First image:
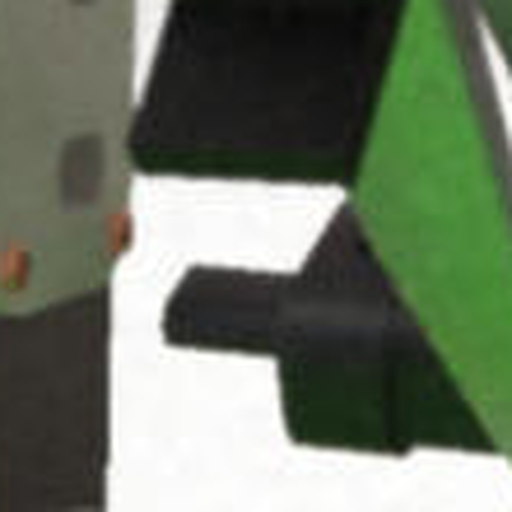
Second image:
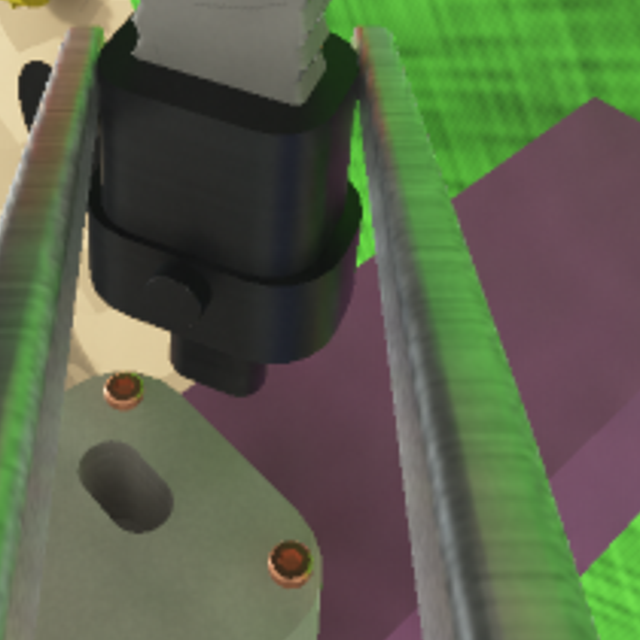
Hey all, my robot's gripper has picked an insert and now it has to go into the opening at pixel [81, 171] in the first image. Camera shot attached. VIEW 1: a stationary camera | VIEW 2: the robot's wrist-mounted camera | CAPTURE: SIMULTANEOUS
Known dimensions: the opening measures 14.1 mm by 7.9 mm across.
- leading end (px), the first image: [178, 304]
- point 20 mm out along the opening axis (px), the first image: [256, 181]
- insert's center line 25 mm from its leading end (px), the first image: [400, 327]
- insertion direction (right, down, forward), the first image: [-0.90, -0.08, 0.44]
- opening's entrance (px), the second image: [125, 485]
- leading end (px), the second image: [217, 368]
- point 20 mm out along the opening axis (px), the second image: [117, 378]
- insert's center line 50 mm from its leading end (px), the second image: [230, 40]
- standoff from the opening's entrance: 12 mm
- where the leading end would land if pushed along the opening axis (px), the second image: [217, 430]
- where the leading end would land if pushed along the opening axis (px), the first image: [73, 297]
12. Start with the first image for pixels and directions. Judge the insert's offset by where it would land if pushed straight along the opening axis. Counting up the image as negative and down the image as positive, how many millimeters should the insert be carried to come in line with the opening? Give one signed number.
-14 mm
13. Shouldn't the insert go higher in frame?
Yes
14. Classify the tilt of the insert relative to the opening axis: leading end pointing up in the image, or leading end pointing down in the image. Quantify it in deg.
up, 2 deg
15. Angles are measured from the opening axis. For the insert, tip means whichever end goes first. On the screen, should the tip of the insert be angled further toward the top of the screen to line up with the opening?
No
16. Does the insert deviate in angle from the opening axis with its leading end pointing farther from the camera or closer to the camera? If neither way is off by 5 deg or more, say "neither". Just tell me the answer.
neither
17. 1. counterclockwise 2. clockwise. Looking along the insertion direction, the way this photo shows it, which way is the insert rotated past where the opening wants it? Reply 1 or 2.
1
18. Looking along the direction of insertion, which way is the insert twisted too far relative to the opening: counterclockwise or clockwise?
counterclockwise
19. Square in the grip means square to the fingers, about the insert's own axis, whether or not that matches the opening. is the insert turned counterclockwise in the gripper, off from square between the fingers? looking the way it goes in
no
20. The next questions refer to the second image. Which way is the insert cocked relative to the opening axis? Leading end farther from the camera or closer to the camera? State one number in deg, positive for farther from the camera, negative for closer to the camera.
-1
